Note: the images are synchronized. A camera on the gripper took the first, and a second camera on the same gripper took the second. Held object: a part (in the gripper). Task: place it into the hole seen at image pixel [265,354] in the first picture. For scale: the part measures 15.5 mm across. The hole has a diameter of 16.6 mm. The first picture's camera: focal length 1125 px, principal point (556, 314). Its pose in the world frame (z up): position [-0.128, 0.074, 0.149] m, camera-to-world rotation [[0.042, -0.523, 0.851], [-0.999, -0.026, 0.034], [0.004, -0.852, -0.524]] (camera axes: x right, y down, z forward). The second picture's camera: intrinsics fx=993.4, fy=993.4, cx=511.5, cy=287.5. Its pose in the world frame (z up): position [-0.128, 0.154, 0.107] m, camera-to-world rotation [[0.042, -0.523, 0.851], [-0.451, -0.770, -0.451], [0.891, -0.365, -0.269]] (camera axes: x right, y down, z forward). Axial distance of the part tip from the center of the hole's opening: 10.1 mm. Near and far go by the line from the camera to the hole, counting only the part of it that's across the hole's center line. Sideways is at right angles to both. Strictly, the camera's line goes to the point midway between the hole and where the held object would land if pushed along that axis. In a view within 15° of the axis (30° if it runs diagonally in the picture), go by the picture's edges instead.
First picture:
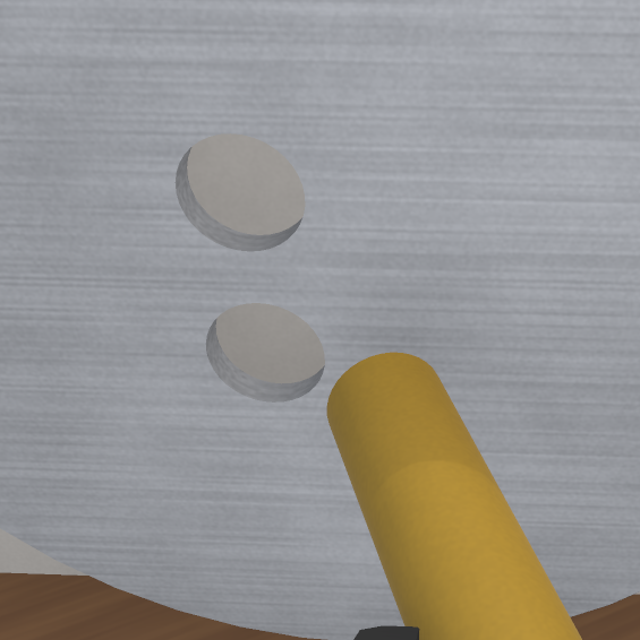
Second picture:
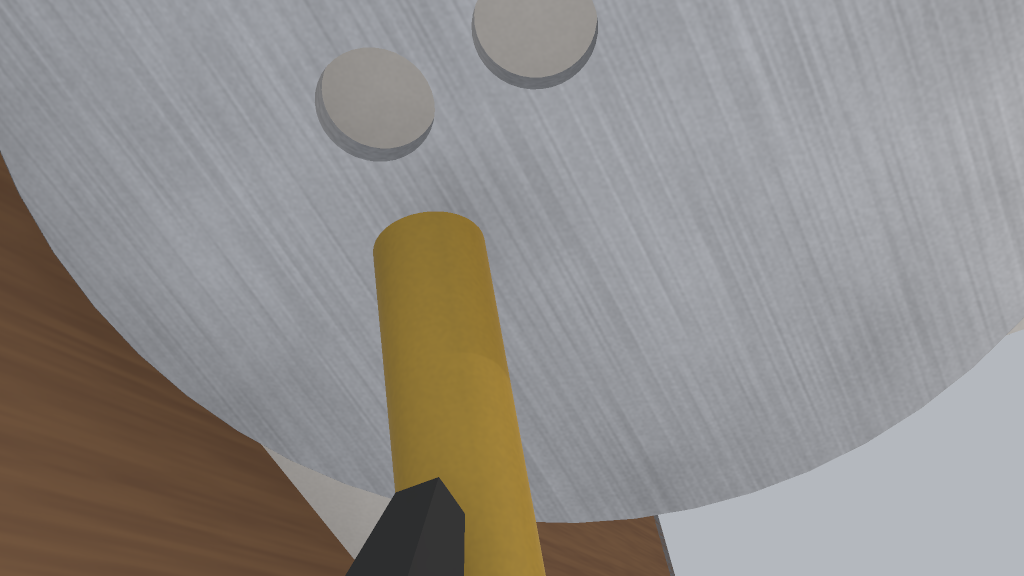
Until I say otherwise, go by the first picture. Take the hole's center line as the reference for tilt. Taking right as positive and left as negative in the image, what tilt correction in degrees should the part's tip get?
22°

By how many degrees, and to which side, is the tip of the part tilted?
22° to the left

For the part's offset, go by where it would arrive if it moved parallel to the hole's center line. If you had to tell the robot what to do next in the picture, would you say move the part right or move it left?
I'd say move it left.

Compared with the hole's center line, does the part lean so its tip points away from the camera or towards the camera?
away

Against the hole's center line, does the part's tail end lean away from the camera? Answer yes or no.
no
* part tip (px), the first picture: (385, 402)
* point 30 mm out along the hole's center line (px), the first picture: (198, 495)
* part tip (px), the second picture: (429, 249)
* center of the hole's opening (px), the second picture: (374, 106)
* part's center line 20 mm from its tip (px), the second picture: (446, 370)
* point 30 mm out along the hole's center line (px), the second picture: (332, 204)
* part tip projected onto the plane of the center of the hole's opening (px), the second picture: (437, 215)
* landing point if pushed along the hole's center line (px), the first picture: (397, 360)

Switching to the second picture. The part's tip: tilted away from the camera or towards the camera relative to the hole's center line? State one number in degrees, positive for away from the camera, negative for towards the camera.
-17

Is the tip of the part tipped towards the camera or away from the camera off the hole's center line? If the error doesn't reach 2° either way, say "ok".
towards
